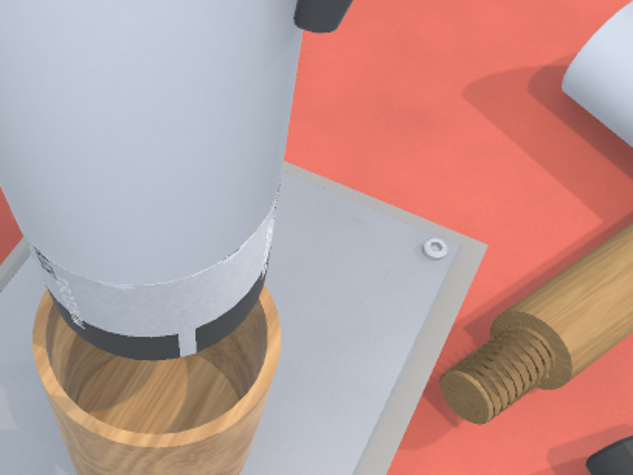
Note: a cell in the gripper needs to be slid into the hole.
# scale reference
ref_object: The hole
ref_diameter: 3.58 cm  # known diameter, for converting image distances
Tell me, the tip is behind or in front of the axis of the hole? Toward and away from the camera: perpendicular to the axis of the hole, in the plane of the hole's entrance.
behind
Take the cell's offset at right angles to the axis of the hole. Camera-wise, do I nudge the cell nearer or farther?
nearer
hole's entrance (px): [156, 330]
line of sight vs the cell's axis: 31°
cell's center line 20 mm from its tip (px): [143, 175]
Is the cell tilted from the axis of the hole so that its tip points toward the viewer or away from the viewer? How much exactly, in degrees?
away, 5°
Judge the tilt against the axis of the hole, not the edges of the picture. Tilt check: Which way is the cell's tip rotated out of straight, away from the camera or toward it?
The tip is rotated 5° away from the camera.
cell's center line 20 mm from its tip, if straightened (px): [153, 164]
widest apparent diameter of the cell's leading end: 221 px
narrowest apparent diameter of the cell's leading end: 191 px
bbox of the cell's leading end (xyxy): [47, 168, 267, 361]
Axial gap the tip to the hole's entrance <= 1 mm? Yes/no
no
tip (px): [155, 259]
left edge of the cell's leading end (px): [46, 265]
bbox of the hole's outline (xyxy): [45, 240, 267, 433]
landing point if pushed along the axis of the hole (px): [156, 302]
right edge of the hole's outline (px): [267, 328]
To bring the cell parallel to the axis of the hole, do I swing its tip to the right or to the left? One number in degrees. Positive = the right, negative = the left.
-4
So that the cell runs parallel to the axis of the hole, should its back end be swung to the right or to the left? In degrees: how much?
right, 4°
